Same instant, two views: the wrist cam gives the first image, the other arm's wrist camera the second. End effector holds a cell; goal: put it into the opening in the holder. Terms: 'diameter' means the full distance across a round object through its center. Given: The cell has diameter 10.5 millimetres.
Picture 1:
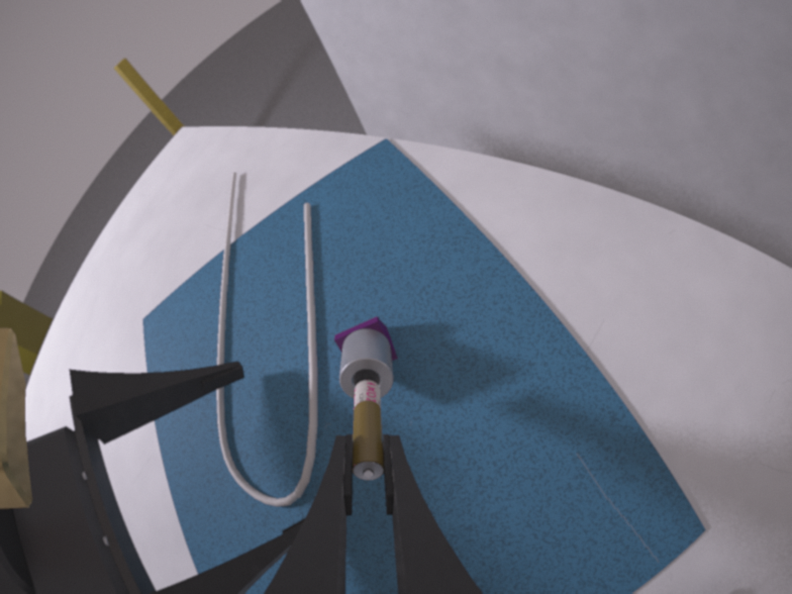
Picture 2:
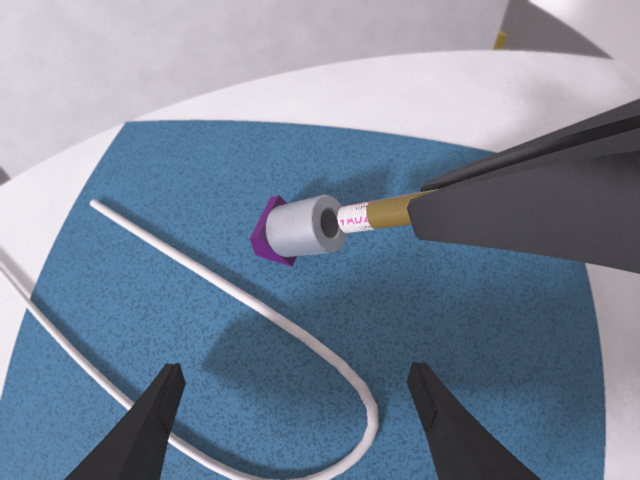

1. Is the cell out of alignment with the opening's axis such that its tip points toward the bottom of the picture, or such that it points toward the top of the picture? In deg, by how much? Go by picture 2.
0°
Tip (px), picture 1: (367, 389)
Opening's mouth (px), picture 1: (366, 381)
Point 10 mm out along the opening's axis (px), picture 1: (366, 395)
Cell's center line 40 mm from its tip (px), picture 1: (368, 462)
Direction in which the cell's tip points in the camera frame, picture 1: [-0.06, -0.38, 0.92]
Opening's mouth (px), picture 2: (330, 223)
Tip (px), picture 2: (345, 219)
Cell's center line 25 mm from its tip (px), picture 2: (402, 210)
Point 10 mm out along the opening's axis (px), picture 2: (351, 220)
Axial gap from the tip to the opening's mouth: 7.0 mm
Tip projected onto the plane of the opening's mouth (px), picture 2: (331, 222)
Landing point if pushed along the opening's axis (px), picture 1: (367, 380)
